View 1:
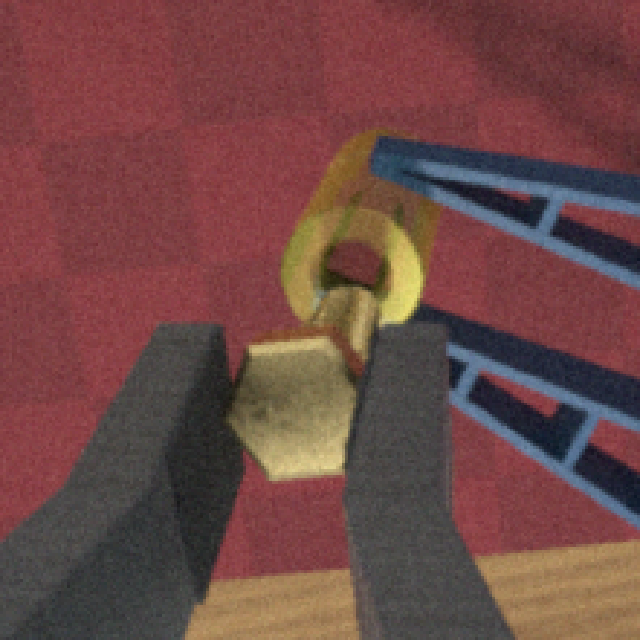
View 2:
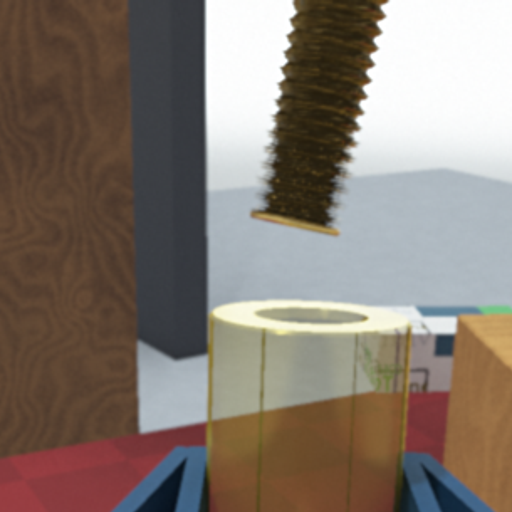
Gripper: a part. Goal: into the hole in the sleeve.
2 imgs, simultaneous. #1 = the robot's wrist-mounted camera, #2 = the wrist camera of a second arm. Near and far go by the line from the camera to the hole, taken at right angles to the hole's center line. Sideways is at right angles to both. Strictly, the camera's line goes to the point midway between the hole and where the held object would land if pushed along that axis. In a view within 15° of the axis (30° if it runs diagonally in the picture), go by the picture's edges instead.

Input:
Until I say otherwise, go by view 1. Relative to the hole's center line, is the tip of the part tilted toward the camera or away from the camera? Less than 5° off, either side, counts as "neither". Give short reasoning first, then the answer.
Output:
Tip at [349, 318]
30 mm back along its center line: [320, 369]
If it were straight, that would be at [317, 409]
The difference has a component of 37.5 px toward the camera
At about 7.22 px/mm, that's 37.5 / 7.22 = 5.2 mm
Its tail end leans asin(5.2 / 30) = 10° that way, so its tip points away from the camera
=> Away
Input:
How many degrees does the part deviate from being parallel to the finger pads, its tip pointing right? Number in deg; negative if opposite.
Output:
-2
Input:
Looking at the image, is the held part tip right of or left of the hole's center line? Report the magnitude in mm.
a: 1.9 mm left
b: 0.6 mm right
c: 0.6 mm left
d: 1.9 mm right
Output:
d
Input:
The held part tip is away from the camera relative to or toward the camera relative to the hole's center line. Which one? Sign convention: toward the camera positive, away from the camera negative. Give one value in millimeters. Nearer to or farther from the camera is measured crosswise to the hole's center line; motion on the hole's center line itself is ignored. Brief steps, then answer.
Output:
View 1: tip at [349, 318], hole at [351, 276]
View 2: tip at [294, 227], hole at [311, 315]
Let g be the gap along the axis, d the offset away from view 1's camera, and s the offset to the right in view 1
s ≈ 1.9 mm
In view 1 it looks 5.7 mm out along the axis: 0.37 g + 0.93 d - 0.01 s = 5.7
In view 2 it looks 9.0 mm out along the axis: 0.99 g - 0.02 d - 0.15 s = 9.0
Solving: g = 9.4 mm, d = 2.4 mm
=> -2.4
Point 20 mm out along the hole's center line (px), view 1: [331, 327]
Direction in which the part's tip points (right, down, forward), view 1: [-0.05, -0.26, 0.96]
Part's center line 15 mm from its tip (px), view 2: [324, 80]
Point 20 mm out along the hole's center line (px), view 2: [319, 123]
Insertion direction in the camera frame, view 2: [-0.04, 0.97, 0.23]
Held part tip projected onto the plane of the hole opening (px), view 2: [290, 317]
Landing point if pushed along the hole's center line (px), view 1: [358, 294]
